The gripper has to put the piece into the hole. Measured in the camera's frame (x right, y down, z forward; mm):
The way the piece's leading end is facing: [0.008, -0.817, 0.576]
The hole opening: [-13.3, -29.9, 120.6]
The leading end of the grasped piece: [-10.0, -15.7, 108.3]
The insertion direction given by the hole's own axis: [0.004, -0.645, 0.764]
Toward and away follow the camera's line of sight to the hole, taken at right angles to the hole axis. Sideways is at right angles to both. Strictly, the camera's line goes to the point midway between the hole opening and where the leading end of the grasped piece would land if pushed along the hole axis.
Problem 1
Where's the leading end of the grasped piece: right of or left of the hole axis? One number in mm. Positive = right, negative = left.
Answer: 4
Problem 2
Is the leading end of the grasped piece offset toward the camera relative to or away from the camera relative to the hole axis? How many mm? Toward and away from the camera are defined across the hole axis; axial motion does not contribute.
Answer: away, 2 mm
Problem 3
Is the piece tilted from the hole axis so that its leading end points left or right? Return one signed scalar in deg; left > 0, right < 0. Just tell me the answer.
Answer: 2.8
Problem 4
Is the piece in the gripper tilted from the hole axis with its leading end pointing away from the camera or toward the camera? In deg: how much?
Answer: toward, 14.4°
